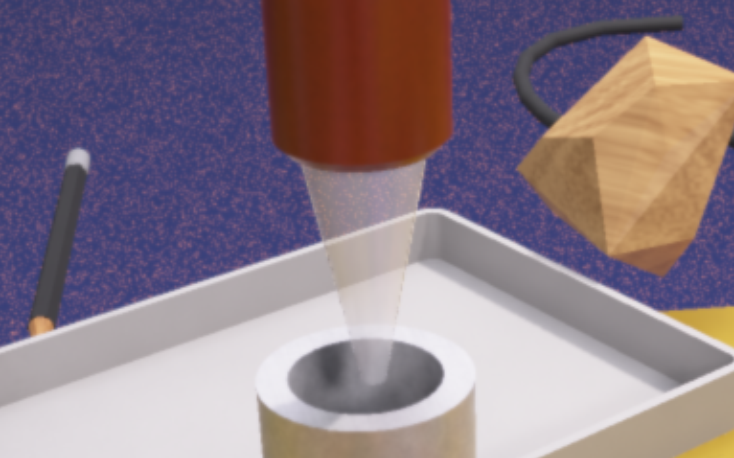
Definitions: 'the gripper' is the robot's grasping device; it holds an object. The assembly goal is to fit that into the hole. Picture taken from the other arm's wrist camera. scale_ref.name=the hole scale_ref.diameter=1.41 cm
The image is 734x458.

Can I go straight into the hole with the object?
Yes. It's lined up and straight, so slide it straight in.
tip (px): (373, 378)
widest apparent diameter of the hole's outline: 158 px
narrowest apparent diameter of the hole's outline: 76 px
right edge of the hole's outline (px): (444, 371)
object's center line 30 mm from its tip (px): (358, 47)
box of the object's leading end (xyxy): [361, 373, 386, 384]
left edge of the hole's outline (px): (286, 378)
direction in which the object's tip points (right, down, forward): [0.04, 0.86, 0.51]
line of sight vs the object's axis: 61°
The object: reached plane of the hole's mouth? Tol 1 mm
yes
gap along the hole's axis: 0 mm
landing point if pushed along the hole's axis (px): (373, 380)
